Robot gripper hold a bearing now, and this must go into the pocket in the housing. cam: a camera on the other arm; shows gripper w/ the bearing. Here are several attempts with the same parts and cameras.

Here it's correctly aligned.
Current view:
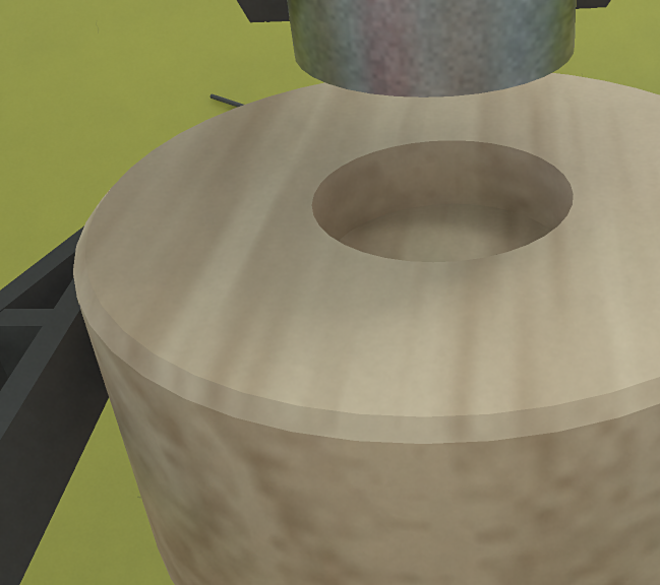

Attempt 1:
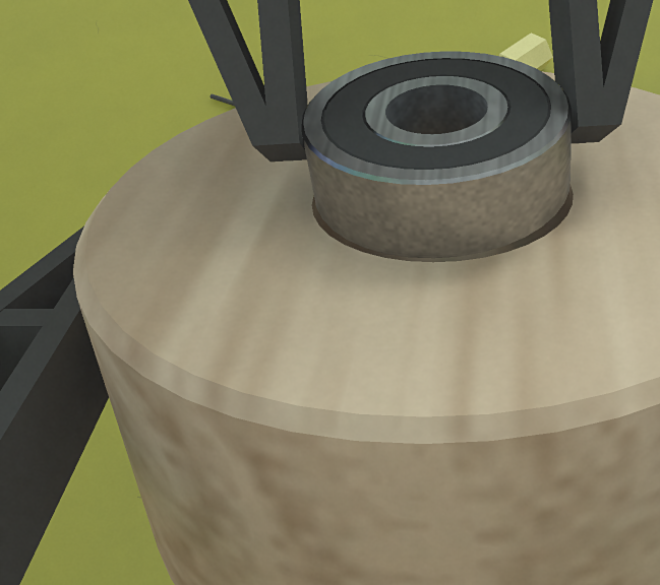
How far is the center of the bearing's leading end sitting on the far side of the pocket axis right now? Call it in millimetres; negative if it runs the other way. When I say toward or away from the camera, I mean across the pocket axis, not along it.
0.0
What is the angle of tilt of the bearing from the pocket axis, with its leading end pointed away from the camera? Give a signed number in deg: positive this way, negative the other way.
6
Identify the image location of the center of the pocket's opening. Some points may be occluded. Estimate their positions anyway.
[443, 194]
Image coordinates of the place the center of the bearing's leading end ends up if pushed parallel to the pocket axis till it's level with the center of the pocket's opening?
[443, 194]

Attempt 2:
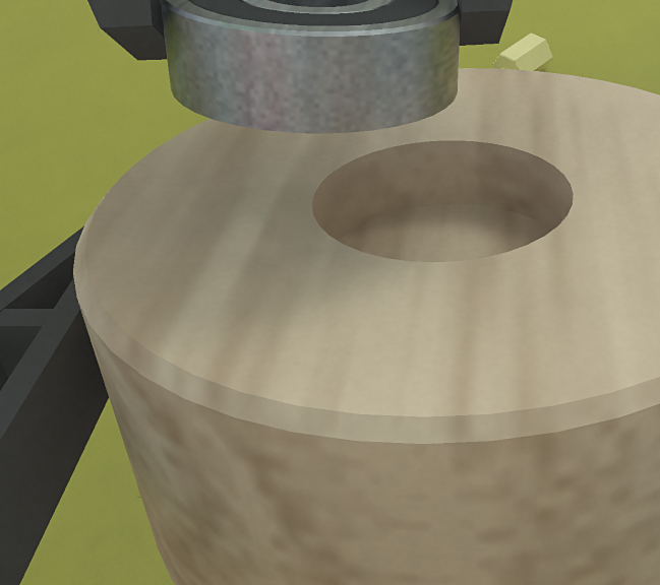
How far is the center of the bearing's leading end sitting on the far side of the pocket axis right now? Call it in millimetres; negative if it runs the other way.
-0.3
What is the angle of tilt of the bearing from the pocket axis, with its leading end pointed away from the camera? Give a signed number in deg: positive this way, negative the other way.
-3
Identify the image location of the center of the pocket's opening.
[443, 194]
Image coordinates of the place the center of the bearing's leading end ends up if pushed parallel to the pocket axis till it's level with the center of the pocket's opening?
[333, 203]

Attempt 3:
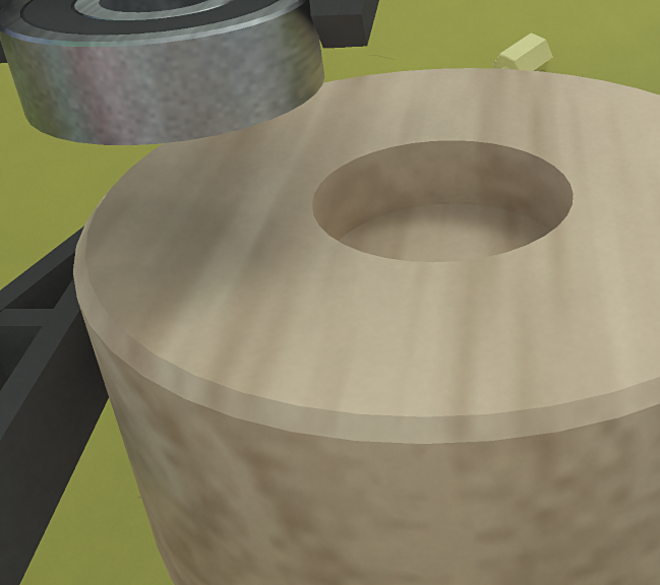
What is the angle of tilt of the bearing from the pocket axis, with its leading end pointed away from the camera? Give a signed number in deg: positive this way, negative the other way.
-1
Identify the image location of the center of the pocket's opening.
[443, 194]
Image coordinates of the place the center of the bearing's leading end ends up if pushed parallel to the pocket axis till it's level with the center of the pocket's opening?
[207, 214]

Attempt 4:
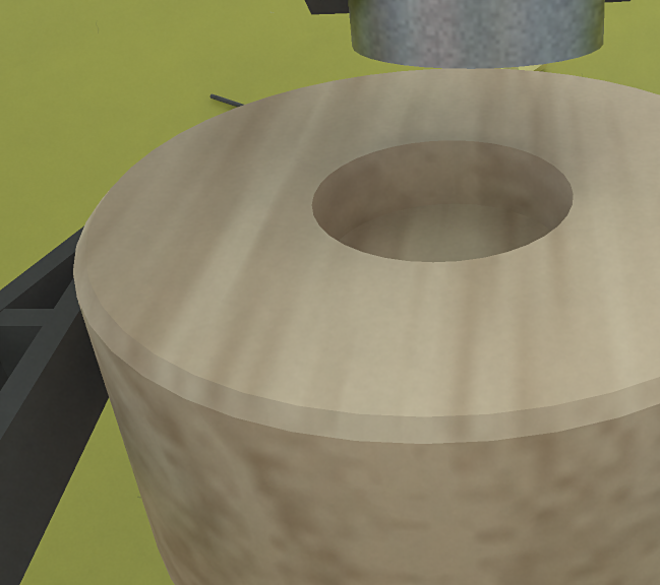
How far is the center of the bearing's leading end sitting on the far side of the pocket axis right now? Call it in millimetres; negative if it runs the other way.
9.3
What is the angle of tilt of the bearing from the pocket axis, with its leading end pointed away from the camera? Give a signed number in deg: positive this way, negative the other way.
-8
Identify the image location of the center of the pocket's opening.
[443, 194]
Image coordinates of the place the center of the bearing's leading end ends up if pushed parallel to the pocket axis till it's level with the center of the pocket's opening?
[481, 154]

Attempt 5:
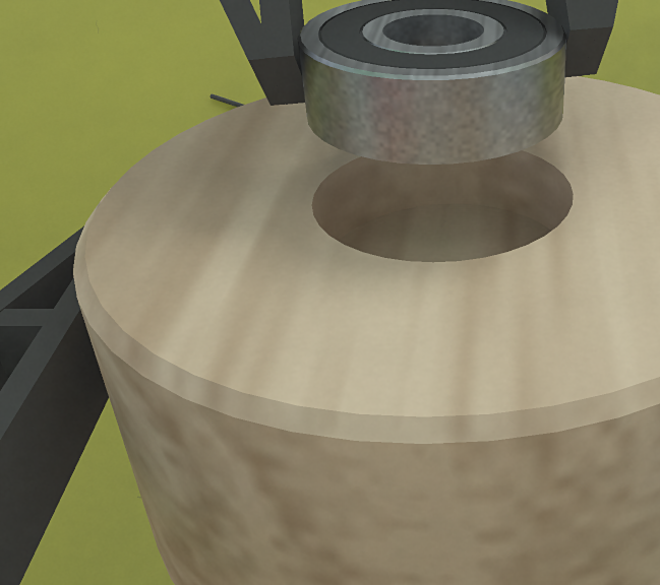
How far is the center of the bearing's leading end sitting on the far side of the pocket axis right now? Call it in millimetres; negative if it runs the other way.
4.2
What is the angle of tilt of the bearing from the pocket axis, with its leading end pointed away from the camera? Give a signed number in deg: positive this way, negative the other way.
0
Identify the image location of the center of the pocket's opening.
[443, 194]
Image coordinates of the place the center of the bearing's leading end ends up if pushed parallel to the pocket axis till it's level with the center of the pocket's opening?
[440, 176]

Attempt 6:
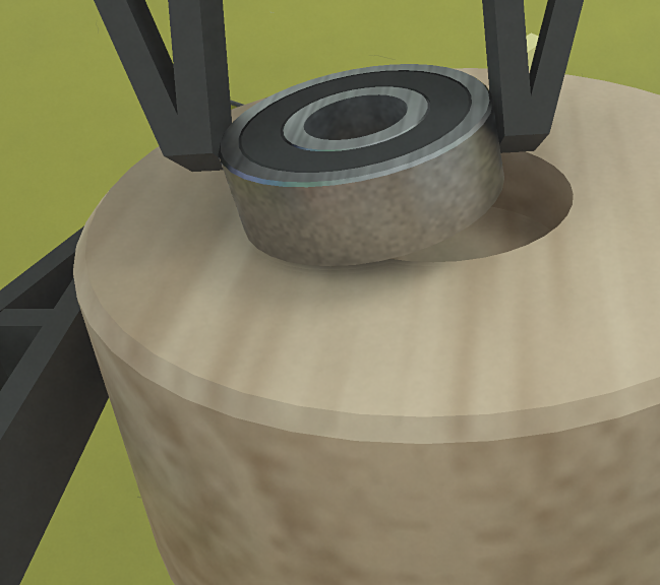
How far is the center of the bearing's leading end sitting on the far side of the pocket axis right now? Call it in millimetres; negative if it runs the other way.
-2.2
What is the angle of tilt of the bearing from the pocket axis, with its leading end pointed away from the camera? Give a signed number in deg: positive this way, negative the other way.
0
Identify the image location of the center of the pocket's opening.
[443, 194]
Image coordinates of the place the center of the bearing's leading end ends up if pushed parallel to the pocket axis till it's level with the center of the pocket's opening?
[376, 208]
